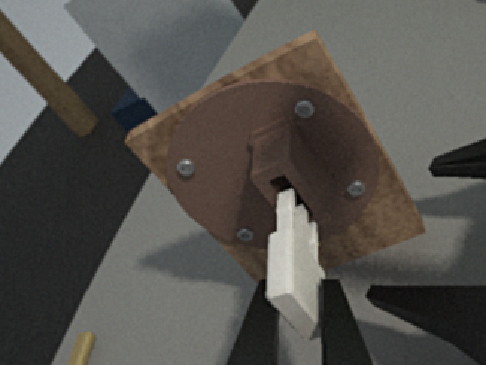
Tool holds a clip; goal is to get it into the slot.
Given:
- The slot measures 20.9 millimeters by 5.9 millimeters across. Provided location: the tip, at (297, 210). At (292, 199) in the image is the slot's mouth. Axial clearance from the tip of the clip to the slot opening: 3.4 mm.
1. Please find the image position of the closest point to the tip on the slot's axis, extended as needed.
(292, 206)
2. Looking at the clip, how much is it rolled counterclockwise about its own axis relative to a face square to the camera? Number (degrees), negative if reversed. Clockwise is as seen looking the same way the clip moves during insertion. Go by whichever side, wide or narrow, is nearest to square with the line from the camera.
27
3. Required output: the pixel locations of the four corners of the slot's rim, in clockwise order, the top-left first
(268, 181), (283, 174), (315, 216), (300, 222)
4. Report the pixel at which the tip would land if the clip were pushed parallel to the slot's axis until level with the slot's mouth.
(297, 203)
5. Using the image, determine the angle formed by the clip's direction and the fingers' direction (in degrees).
1
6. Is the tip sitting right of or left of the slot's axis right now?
Right
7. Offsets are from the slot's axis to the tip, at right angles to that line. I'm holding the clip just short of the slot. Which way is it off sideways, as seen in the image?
Right.
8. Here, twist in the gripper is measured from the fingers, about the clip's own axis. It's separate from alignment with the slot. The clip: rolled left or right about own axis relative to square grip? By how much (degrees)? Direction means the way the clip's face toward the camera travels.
27° left
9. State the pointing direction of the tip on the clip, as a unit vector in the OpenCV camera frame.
[-0.01, -0.72, 0.70]
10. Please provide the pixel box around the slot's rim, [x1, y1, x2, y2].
[268, 174, 315, 222]
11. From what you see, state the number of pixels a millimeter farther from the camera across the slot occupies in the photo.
2.3
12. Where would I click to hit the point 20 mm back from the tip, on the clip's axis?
(298, 255)
